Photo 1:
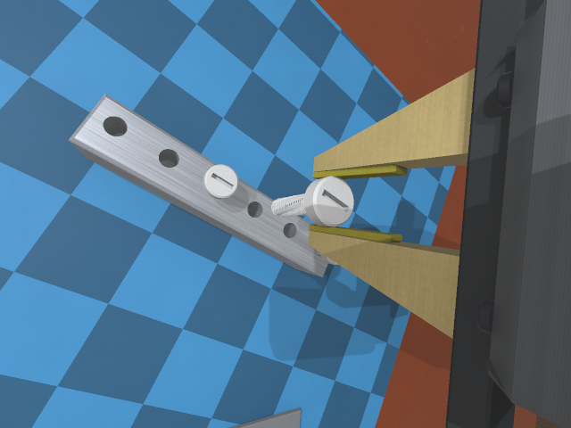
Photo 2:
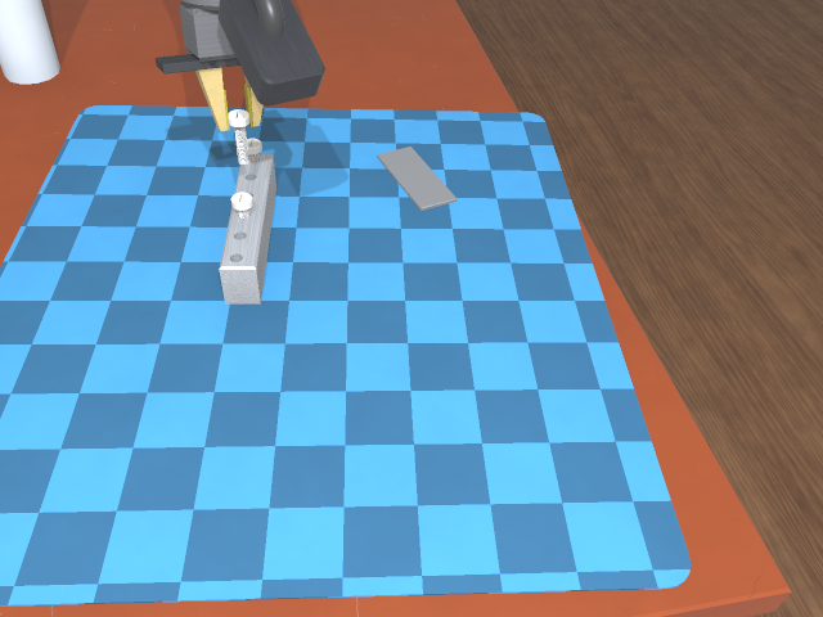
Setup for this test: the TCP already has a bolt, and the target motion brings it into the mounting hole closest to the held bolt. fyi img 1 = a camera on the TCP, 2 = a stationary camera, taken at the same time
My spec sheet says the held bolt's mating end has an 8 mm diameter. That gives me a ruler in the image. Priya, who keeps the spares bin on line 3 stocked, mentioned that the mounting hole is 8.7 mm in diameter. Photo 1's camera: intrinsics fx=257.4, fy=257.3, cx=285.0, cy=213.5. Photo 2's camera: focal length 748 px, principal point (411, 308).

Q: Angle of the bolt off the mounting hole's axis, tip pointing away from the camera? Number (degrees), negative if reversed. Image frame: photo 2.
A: 0

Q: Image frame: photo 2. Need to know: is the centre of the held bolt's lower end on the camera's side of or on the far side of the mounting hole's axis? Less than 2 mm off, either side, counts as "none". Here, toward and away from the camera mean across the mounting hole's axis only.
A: none
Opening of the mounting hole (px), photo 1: (255, 209)
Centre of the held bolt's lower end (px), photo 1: (279, 207)
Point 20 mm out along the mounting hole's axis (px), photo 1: (270, 207)
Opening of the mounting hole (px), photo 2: (247, 195)
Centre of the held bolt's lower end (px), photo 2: (243, 161)
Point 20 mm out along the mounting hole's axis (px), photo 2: (244, 173)
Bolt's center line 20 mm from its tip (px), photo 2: (241, 138)
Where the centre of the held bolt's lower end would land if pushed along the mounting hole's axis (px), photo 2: (248, 195)
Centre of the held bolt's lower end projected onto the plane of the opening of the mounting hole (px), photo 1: (255, 210)
